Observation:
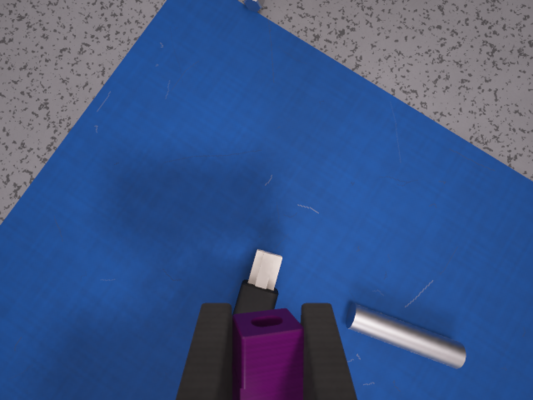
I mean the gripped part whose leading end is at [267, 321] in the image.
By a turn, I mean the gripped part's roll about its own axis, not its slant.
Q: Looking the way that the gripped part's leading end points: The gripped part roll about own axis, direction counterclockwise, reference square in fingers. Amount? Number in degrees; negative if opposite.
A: -17

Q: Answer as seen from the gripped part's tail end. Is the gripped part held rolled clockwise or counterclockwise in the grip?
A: Clockwise

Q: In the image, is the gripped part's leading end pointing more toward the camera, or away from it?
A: Toward
